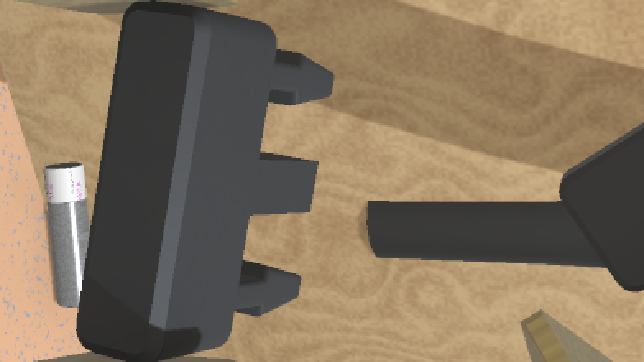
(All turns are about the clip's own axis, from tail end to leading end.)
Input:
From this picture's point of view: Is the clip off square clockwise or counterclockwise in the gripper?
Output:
Clockwise

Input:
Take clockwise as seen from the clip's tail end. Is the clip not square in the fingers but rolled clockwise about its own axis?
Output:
Yes

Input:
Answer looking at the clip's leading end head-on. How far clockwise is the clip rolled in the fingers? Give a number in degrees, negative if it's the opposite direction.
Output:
-10.0
